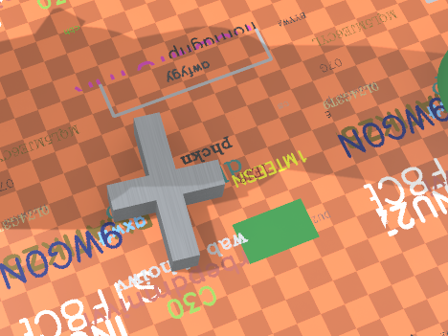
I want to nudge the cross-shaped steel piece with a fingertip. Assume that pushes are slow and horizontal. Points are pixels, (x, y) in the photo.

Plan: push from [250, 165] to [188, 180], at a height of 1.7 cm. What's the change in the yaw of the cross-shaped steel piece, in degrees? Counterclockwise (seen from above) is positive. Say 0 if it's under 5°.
0
